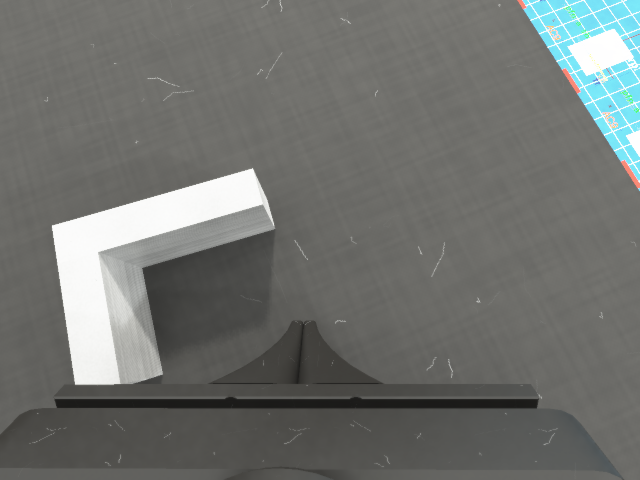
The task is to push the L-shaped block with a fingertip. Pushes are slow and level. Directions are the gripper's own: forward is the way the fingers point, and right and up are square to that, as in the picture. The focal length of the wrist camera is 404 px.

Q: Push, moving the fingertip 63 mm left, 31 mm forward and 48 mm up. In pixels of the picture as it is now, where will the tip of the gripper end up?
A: [157, 197]

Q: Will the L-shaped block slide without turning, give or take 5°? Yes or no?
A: No

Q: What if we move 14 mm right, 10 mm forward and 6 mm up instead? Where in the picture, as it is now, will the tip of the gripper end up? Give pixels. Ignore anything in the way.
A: [340, 307]
